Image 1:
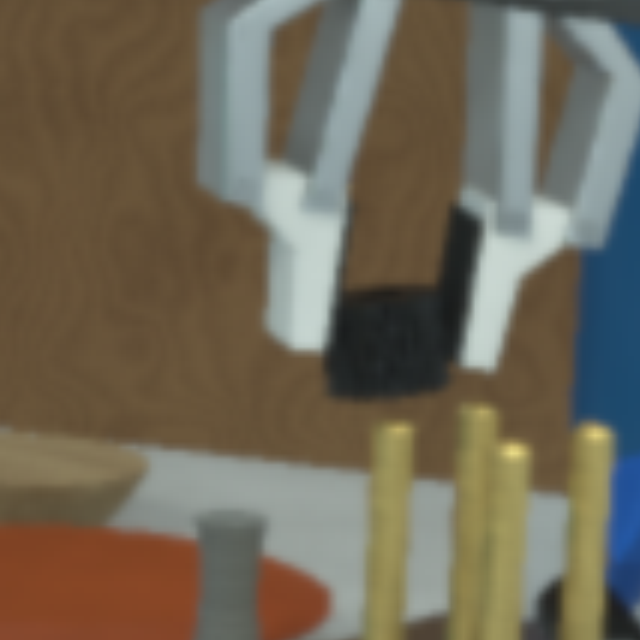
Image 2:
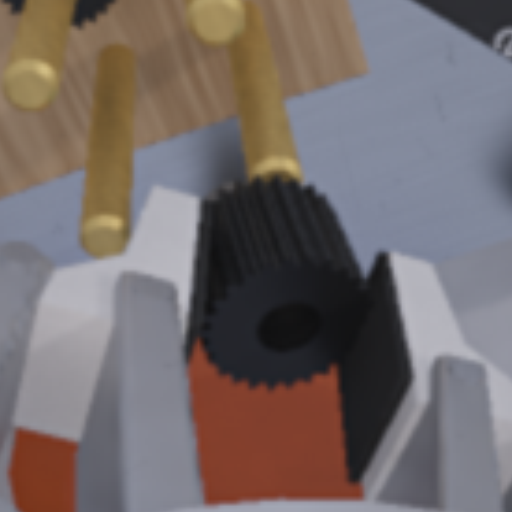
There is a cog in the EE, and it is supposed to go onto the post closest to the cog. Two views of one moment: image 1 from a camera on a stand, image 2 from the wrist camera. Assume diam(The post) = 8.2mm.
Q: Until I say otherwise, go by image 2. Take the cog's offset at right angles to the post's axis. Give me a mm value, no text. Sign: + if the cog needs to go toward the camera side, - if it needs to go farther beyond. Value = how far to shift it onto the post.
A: 5.9

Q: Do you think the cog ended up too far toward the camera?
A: No

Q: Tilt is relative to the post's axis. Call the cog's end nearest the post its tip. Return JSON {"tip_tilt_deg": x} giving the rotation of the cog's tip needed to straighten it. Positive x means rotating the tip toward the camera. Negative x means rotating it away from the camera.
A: {"tip_tilt_deg": -6}

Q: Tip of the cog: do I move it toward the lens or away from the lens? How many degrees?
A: Away from the lens, 6°

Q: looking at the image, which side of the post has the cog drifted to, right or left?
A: left

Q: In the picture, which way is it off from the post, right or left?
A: left

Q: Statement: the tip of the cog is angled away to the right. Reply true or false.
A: false

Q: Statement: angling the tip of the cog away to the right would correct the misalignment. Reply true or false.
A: true
